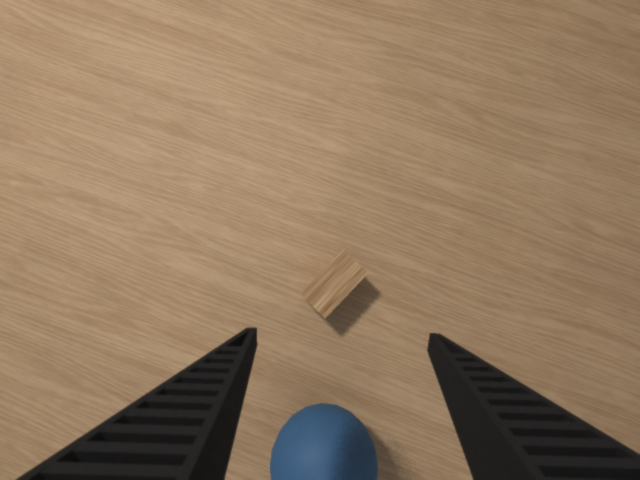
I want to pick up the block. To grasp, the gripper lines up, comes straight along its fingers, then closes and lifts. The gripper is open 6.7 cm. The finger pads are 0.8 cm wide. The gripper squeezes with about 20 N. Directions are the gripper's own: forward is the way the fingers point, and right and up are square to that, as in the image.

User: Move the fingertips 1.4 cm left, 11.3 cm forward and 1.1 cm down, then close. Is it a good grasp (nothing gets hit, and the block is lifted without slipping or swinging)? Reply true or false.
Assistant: false

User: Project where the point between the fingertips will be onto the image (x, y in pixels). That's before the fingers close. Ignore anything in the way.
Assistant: (313, 256)

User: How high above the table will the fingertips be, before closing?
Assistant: 3.2 cm
